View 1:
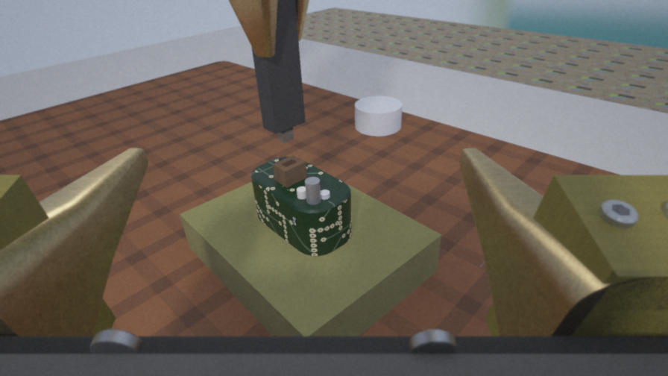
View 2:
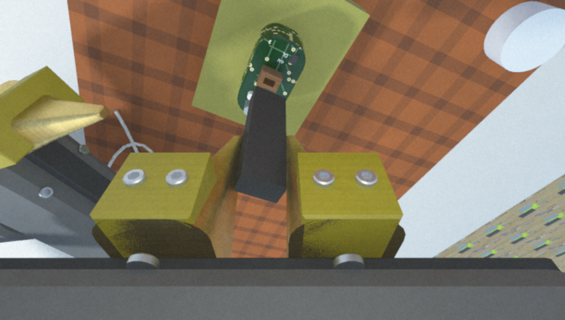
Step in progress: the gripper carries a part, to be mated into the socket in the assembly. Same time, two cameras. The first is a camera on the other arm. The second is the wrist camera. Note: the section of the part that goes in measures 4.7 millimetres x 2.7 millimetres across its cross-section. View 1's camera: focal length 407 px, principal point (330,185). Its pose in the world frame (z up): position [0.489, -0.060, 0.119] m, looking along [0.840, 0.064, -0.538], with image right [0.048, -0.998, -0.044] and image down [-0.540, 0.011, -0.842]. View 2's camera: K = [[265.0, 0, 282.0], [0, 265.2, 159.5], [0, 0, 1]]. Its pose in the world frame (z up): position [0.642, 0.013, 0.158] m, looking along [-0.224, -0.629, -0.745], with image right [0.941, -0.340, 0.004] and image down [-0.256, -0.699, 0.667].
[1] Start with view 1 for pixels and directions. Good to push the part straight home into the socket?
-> Yes. It's lined up and straight, so guide it straight in.

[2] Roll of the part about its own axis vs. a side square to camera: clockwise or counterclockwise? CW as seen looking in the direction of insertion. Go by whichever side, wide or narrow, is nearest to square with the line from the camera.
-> counterclockwise

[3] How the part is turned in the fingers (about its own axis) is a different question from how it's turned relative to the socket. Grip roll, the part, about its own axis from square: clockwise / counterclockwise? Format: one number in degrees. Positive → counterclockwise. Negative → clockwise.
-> -25
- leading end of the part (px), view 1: (286,139)
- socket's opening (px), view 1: (289,163)
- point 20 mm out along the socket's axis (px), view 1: (283,111)
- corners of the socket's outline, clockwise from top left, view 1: (280,164), (292,159), (297,162), (285,167)
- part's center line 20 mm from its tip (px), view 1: (279,84)
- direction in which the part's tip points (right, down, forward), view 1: [0.05, 0.84, 0.54]
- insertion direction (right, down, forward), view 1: [0.04, 0.84, 0.54]
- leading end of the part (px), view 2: (268,92)
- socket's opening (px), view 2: (269,82)
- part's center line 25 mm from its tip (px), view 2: (265,126)
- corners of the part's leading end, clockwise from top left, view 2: (264,87), (274,92), (272,97), (261,92)
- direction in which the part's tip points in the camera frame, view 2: [0.00, -0.67, 0.74]
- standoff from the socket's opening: 9.5 mm
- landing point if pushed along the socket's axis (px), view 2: (269,82)
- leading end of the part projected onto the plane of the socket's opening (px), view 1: (289,163)
